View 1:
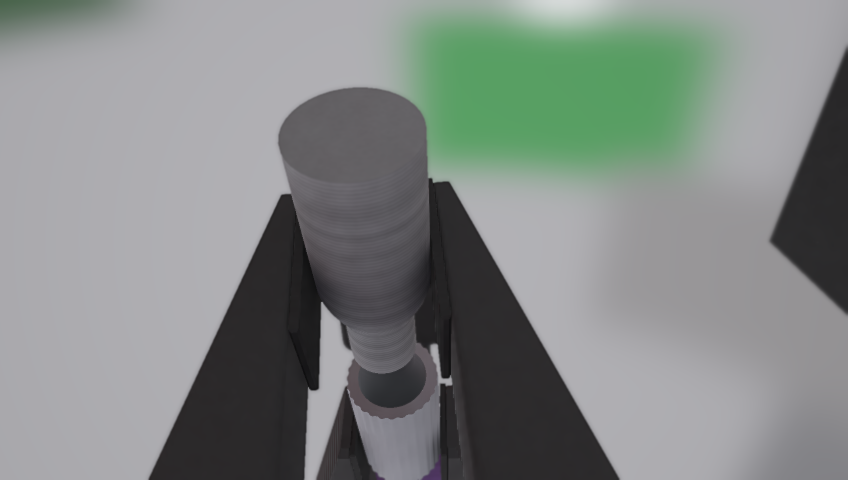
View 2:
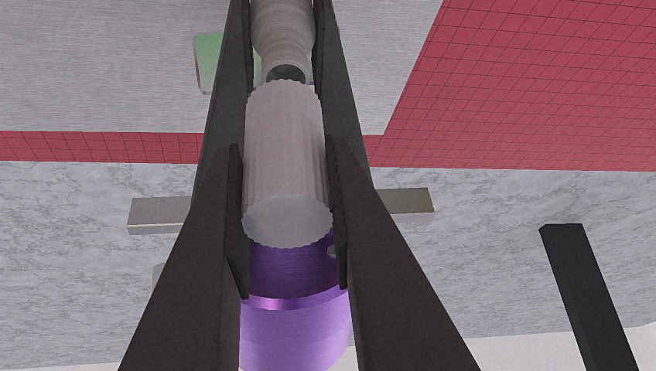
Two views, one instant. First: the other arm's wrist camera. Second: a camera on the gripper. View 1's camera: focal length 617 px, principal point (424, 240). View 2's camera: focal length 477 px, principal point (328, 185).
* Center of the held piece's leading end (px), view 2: (283, 109)
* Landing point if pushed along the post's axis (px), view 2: (282, 86)
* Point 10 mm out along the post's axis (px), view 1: (388, 373)
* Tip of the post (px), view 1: (384, 344)
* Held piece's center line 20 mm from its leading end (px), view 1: (399, 423)
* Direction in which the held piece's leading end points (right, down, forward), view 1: [-0.04, -0.65, -0.76]
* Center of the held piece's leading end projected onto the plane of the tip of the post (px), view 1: (388, 352)
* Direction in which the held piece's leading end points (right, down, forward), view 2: [-0.08, -0.76, 0.64]

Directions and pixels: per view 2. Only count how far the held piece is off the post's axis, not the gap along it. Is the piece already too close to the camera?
No

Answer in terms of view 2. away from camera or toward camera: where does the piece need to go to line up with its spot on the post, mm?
toward camera, 1.5 mm
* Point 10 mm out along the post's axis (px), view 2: (287, 109)
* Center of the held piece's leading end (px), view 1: (392, 375)
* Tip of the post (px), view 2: (285, 80)
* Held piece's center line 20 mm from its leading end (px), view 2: (286, 176)
